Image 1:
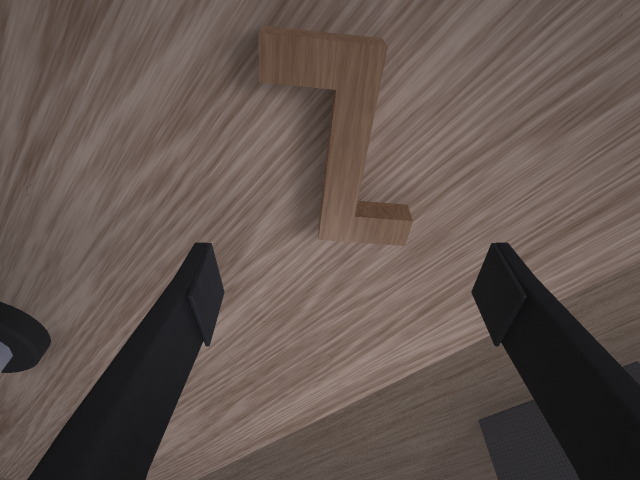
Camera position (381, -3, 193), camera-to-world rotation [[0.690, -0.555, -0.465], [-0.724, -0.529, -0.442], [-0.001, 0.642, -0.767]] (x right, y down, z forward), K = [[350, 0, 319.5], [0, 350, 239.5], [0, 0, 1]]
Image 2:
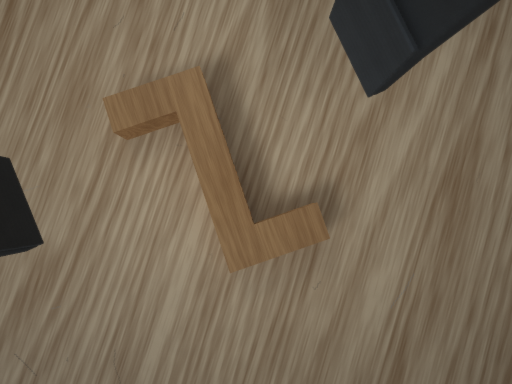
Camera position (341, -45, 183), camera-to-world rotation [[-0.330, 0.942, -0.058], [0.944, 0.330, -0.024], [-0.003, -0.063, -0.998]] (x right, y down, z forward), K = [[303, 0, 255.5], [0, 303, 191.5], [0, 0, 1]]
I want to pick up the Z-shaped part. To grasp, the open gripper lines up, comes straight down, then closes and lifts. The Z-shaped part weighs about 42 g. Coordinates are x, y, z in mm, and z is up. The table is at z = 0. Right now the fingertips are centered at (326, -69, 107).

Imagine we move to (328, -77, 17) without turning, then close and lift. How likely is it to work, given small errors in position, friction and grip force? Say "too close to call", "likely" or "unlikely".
too close to call

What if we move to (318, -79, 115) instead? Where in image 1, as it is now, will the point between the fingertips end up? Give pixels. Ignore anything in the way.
(352, 313)

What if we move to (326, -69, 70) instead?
(343, 207)

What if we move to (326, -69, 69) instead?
(343, 206)

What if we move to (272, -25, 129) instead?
(129, 339)
